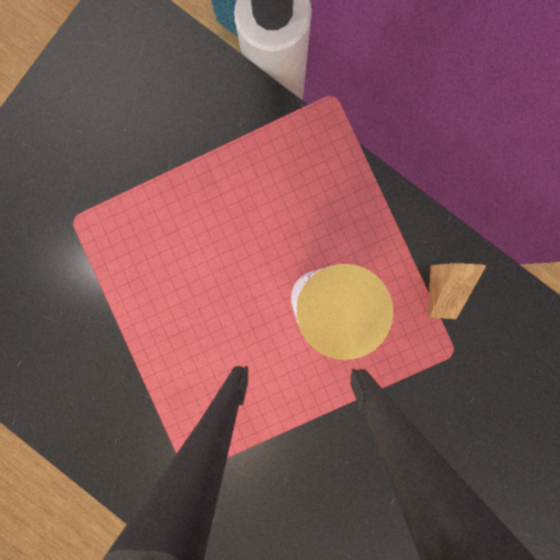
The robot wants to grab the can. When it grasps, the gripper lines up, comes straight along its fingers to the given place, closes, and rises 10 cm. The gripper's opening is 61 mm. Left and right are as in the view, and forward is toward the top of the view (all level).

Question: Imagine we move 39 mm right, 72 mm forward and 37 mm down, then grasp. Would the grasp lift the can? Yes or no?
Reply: No

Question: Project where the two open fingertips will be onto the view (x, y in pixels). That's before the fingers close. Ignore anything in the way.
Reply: [307, 259] and [387, 260]

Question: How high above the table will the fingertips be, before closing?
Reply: 105 mm
